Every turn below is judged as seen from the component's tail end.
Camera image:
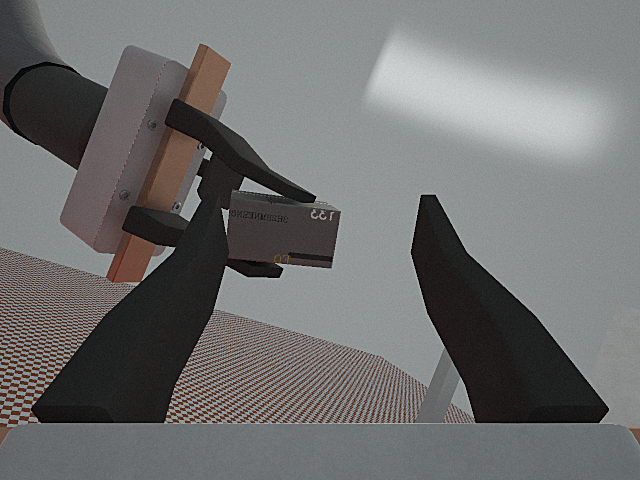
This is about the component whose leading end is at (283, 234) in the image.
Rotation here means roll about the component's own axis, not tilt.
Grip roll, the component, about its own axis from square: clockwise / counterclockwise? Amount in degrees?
Clockwise, 16°
